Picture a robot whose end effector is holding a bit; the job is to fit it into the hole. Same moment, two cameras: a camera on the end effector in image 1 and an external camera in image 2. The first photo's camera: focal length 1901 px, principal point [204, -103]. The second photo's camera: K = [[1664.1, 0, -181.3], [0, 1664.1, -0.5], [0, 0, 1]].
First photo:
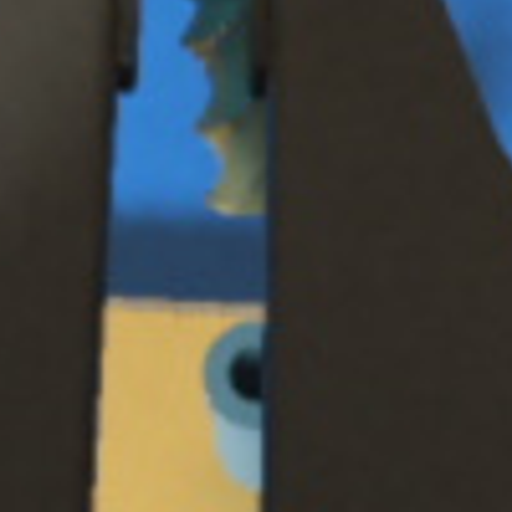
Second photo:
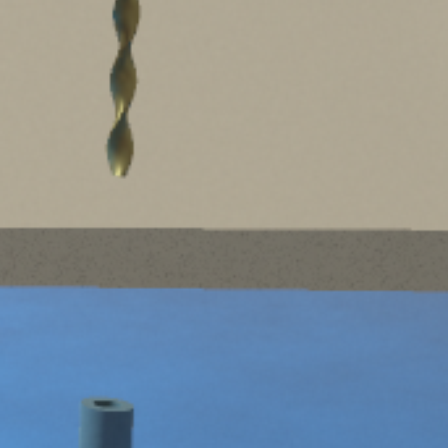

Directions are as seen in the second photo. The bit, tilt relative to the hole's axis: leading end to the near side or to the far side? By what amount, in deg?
0°

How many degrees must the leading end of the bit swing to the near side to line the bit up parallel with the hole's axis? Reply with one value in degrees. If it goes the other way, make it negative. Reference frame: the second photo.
0

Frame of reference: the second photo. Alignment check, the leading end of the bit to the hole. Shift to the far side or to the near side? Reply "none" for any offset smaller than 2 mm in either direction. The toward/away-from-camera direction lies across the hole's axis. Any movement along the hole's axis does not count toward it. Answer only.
none

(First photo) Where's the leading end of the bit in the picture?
[240, 200]

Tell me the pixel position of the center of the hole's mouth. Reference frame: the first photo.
[257, 373]

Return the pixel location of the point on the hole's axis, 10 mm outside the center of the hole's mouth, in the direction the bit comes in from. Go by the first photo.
[255, 350]

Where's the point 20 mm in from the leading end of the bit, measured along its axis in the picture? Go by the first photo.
[230, 116]

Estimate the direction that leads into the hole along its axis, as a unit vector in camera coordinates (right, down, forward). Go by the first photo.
[0.05, 0.50, 0.87]

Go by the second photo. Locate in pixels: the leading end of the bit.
[118, 175]

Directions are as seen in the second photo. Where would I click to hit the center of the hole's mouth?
[107, 404]

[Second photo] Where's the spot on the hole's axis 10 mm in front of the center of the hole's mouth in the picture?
[109, 365]

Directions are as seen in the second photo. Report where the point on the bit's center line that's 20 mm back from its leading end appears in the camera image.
[122, 97]

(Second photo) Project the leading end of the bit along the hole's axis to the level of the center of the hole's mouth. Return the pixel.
[107, 404]

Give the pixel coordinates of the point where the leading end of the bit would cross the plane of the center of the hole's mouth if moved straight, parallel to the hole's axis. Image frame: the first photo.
[257, 374]
